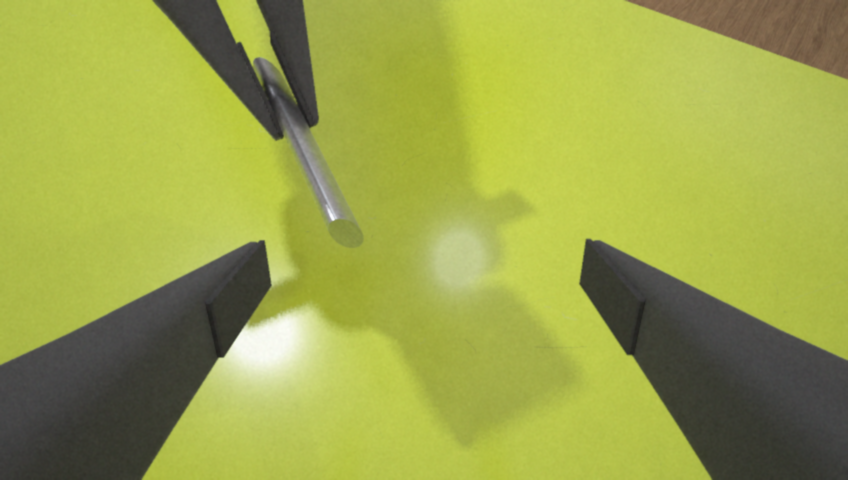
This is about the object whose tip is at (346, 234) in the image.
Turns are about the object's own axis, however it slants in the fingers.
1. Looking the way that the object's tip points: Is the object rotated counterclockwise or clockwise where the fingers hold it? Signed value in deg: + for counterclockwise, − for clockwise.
-15

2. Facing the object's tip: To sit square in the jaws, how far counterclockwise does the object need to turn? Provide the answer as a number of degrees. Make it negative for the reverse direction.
-15

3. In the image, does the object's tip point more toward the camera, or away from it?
Toward

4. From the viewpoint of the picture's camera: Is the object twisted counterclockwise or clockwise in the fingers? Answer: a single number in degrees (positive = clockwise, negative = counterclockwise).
-15
